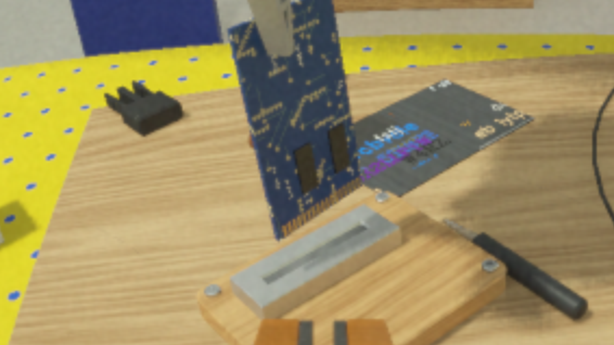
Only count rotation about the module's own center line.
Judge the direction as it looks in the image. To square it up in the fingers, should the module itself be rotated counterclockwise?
Yes
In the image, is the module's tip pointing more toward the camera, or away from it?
Away
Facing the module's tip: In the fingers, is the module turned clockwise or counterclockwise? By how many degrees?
21° counterclockwise
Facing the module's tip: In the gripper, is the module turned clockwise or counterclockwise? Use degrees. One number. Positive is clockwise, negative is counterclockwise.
-21
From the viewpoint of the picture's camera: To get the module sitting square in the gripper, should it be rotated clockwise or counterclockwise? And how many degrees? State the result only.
21° counterclockwise
